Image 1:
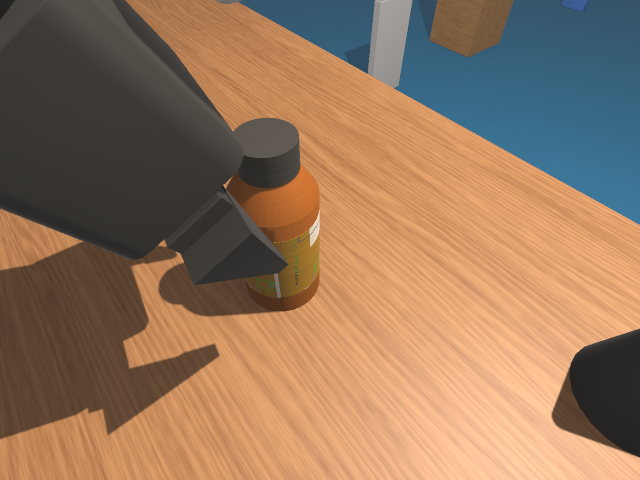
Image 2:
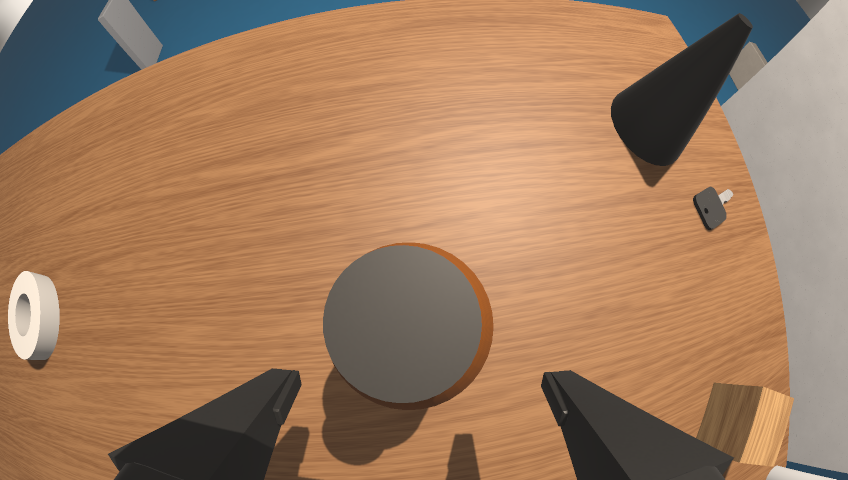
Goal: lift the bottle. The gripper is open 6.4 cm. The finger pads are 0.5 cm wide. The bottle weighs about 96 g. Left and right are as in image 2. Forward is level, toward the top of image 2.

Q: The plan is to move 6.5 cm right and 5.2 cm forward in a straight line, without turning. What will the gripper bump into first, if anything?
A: The bottle
